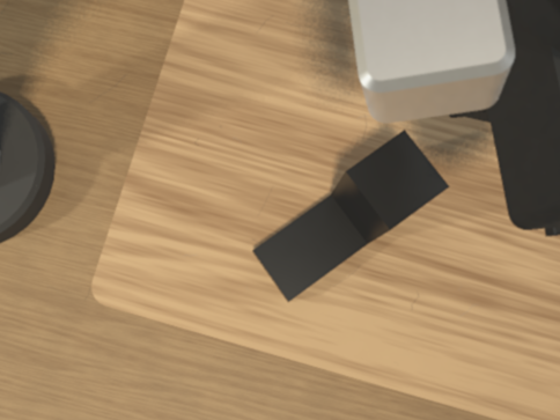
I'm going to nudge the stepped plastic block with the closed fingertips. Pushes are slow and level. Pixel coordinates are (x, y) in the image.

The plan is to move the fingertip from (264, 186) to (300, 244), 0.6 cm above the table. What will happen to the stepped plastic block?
It slides, and turns counterclockwise by about 25° (seen from above).
